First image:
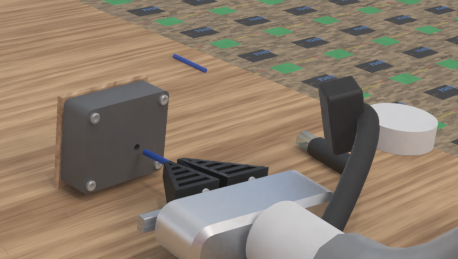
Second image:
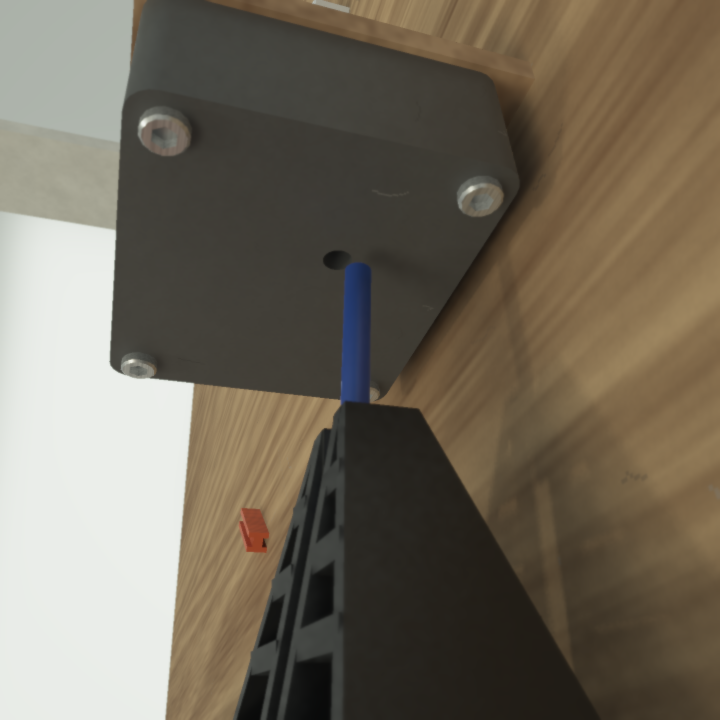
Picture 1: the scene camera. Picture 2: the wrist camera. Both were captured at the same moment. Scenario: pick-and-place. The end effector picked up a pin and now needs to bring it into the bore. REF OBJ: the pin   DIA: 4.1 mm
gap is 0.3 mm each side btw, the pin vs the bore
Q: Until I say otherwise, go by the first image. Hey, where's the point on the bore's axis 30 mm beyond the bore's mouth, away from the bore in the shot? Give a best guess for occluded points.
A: (169, 164)
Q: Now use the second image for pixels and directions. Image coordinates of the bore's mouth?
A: (337, 260)
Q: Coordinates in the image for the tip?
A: (358, 269)
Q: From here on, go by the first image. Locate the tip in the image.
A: (144, 151)
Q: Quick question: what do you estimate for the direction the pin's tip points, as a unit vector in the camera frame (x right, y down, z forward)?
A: [-0.69, -0.29, 0.67]
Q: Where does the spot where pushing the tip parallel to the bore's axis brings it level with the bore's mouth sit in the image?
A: (140, 149)
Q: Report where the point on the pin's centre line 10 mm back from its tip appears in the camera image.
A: (154, 156)
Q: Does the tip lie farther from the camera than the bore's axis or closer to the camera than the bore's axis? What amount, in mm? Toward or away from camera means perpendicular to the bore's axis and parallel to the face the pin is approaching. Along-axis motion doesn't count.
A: 4 mm farther
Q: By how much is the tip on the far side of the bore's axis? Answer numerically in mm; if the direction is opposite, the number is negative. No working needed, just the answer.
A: 4
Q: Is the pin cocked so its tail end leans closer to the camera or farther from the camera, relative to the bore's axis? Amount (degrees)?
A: 5° closer
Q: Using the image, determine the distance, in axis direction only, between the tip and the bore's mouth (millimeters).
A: 4
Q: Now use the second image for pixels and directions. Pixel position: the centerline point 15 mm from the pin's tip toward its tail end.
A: (356, 351)
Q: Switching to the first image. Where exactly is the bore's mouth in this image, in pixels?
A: (136, 147)
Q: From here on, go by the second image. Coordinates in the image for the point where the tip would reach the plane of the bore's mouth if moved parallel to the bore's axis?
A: (356, 249)
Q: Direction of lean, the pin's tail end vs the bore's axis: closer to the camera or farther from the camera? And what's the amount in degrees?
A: 2° farther
